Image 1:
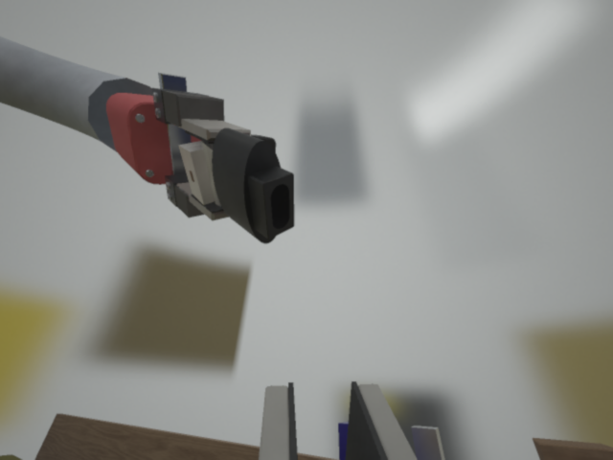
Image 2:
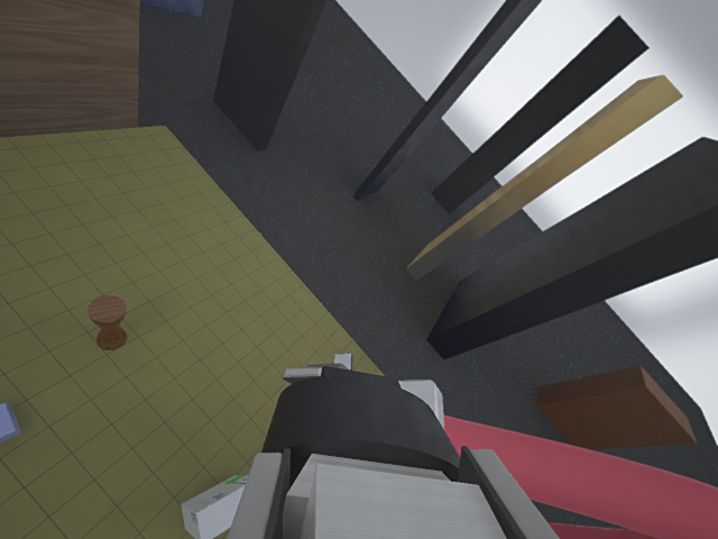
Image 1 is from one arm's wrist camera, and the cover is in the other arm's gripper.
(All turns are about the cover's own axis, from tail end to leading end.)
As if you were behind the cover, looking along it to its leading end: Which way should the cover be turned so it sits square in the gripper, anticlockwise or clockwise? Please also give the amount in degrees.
anticlockwise, 10 degrees
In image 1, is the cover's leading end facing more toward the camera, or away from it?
toward
